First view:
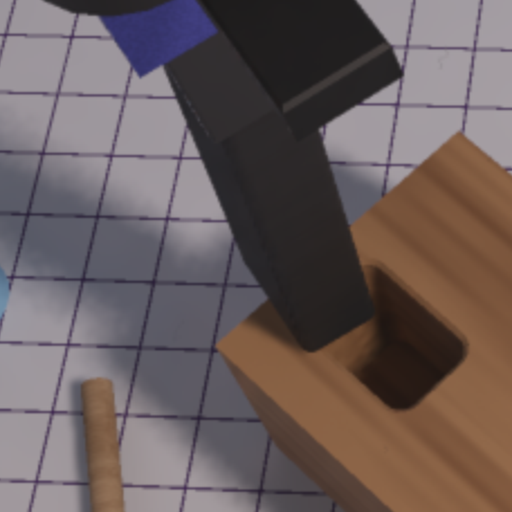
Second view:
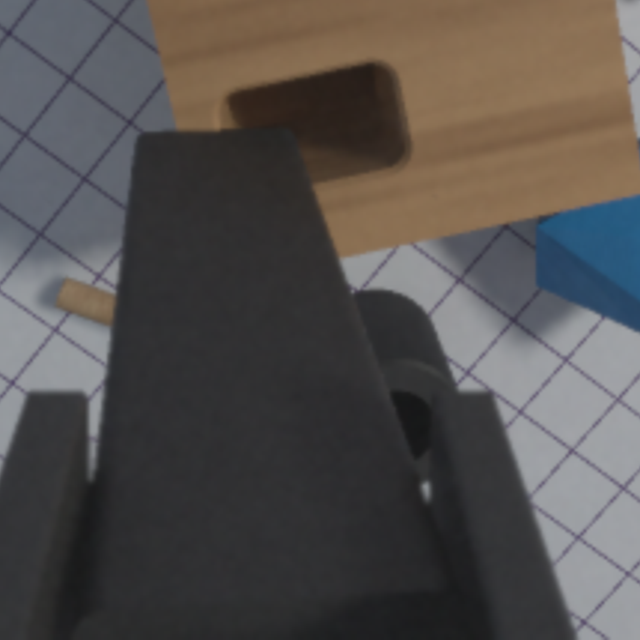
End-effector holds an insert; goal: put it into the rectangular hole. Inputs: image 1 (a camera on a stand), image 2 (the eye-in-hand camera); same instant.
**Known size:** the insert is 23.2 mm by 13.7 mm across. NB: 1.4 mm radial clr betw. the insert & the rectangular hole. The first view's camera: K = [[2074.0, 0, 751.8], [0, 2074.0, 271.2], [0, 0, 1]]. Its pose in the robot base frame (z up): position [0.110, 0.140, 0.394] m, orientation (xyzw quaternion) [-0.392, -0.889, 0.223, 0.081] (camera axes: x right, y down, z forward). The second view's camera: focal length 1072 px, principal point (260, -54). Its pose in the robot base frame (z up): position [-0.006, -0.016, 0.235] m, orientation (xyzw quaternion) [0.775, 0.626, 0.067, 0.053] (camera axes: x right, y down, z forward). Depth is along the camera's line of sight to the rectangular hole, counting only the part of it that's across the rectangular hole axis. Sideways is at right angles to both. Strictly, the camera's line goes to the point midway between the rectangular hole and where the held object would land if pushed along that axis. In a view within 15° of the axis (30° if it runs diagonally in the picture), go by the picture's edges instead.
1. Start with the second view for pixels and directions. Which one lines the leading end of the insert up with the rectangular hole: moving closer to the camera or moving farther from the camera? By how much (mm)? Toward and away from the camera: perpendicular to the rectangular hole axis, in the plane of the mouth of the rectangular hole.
3.9 mm closer
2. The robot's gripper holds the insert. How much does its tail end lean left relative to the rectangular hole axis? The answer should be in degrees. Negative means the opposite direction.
-3
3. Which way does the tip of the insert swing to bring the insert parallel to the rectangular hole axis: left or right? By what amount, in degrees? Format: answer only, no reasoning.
3 degrees right
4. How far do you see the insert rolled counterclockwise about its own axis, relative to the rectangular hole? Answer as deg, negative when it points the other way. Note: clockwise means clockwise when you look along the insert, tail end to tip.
-12
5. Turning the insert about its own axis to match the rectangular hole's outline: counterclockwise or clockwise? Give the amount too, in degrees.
12 degrees counterclockwise
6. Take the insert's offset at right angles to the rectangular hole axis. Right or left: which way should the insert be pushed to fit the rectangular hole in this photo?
It should be pushed to the right.
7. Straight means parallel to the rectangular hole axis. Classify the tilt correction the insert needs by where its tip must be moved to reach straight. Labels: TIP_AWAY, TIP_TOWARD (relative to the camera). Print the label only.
TIP_TOWARD
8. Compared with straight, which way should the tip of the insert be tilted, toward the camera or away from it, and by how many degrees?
Toward the camera, 2°
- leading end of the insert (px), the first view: (308, 283)
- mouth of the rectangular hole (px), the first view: (382, 333)
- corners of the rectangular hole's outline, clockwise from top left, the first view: (293, 319), (366, 254), (472, 347), (399, 415)
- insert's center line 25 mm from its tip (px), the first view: (282, 212)
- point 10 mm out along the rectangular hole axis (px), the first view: (370, 306)
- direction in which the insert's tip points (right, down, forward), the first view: [-0.03, 0.46, 0.89]
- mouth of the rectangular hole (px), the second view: (313, 132)
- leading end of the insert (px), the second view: (215, 175)
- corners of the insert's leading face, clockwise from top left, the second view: (134, 131), (295, 127), (295, 218), (135, 223)
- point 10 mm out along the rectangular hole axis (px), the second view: (319, 157)
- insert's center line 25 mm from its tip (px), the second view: (223, 244)
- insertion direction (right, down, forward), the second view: [-0.04, -0.17, 0.99]
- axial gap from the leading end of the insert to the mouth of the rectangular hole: 2.2 mm
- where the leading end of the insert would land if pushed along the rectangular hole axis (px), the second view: (215, 170)
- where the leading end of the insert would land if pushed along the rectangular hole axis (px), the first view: (311, 289)
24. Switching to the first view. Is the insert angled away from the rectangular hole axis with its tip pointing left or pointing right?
left
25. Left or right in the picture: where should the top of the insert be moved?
Left
